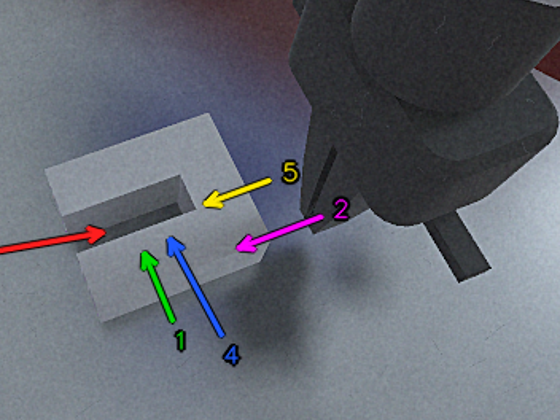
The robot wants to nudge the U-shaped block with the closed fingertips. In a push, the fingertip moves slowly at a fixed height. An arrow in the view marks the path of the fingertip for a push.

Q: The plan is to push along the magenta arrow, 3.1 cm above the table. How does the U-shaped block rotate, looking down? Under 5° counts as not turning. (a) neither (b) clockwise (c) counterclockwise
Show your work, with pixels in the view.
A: The push goes from (321, 216) to (239, 247).
In the view, it goes mostly left.
The center of mass is at (160, 214). Projected to the push's height, it's at (161, 204).
The push's line passes below the center of mass.
Pushing left, below the center of mass, turns it clockwise.
Answer: b
